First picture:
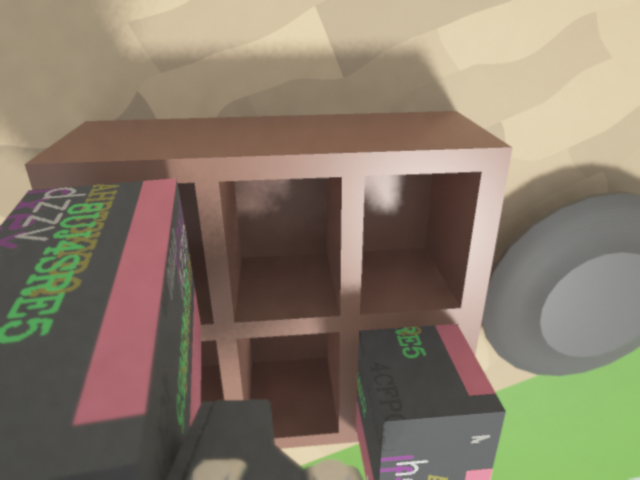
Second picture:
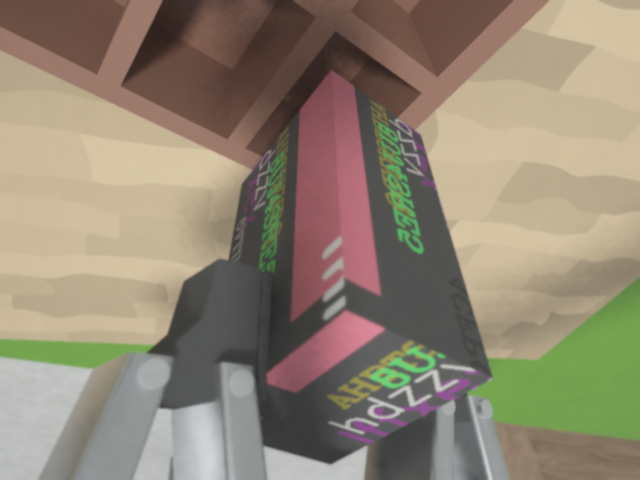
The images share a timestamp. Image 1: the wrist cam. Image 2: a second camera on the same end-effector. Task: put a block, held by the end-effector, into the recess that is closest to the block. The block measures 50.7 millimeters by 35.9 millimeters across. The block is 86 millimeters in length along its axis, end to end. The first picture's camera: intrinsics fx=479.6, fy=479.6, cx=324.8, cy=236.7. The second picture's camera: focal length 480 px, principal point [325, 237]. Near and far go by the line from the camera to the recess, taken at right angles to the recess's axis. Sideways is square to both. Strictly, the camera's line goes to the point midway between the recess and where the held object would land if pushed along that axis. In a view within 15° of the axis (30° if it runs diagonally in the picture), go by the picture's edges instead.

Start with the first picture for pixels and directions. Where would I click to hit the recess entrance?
[145, 261]
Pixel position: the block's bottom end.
[124, 267]
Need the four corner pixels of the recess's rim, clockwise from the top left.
[64, 187], [194, 182], [214, 324], [103, 331]
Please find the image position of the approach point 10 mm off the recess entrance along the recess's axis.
[138, 278]
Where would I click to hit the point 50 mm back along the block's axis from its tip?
[88, 402]
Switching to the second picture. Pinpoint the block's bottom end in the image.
[327, 160]
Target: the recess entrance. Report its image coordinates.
[330, 121]
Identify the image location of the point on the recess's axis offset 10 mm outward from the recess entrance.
[333, 139]
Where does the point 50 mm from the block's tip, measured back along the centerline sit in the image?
[331, 272]
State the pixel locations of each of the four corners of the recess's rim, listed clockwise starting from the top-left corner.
[335, 30], [422, 93], [327, 189], [244, 148]
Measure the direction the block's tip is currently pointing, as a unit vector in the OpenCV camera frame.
[-0.02, -0.69, 0.72]
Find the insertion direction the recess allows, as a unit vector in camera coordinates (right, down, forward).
[-0.09, -0.76, 0.65]
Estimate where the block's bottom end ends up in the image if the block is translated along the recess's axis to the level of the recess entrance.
[324, 135]
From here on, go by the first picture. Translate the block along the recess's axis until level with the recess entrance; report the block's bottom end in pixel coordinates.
[136, 245]
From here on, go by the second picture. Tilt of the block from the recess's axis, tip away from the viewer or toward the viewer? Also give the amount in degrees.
away, 6°
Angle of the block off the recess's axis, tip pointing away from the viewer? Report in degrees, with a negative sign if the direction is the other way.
6
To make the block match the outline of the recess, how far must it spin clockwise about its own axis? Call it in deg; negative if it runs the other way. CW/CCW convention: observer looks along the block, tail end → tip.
0
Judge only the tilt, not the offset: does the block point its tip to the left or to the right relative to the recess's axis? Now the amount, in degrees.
right, 3°
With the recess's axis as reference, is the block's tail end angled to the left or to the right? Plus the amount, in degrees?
left, 3°
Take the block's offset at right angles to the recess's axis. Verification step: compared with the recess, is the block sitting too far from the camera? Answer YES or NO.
YES
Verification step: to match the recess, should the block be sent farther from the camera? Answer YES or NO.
NO
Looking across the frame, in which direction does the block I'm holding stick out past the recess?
To the left.
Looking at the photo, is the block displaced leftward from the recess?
Yes
